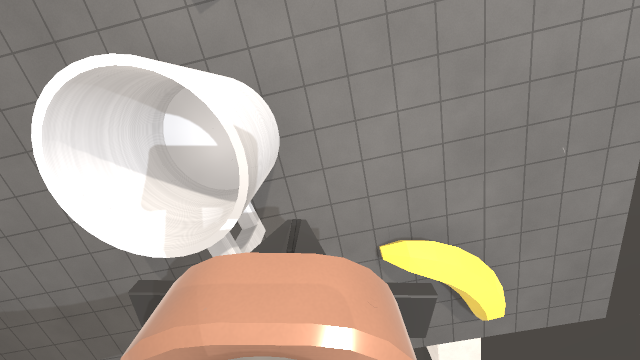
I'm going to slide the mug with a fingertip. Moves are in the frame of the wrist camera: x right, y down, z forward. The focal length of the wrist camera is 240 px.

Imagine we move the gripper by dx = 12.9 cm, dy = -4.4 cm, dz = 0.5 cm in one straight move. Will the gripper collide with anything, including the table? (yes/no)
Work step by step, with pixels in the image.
Path of the gripper's tip: (297, 230) to (539, 147)
Height above the table: 5.8 cm to 4.0 cm
Nothing is in the way.
Answer: no
